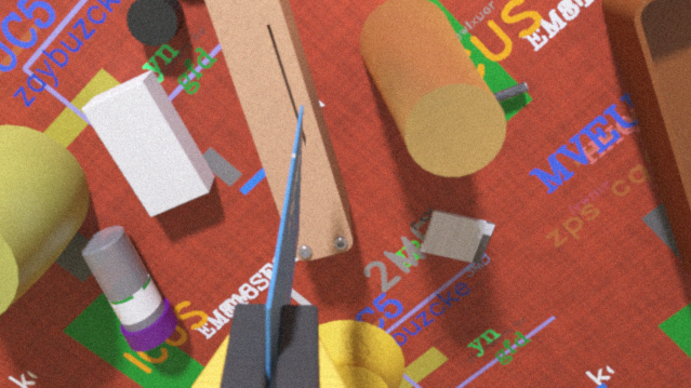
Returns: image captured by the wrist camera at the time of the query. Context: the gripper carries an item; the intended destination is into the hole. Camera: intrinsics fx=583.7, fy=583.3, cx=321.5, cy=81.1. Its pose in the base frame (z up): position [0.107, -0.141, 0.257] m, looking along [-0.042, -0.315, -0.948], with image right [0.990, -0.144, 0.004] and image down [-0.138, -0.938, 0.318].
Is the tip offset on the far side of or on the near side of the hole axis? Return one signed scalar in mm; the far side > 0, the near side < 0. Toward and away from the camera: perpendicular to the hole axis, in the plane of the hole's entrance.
+18.0
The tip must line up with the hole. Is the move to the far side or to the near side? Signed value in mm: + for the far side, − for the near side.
-18.0
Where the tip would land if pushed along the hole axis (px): (302, 130)
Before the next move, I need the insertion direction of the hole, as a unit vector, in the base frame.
[0.00, 0.00, -1.00]
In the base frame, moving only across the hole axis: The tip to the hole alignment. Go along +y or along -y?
+y
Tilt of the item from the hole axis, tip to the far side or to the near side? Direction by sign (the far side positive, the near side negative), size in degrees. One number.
-8
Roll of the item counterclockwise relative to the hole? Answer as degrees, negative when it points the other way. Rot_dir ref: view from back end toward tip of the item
-18
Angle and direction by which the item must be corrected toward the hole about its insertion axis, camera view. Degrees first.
18° counterclockwise
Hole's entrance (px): (288, 88)
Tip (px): (299, 172)
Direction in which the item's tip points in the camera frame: [0.05, -0.44, 0.90]
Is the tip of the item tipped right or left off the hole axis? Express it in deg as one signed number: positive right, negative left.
+2
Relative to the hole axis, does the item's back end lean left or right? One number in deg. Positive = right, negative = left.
-2
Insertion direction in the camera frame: [0.00, -0.32, 0.95]
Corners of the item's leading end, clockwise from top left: (300, 108), (303, 108), (299, 229), (296, 229)
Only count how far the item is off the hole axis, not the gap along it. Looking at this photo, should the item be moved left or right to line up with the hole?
It should be moved left.
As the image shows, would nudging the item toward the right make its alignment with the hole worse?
Yes
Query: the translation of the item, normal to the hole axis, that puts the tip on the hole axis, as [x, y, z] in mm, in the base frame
[-2.9, 19.3, 0.0]
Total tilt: 8°
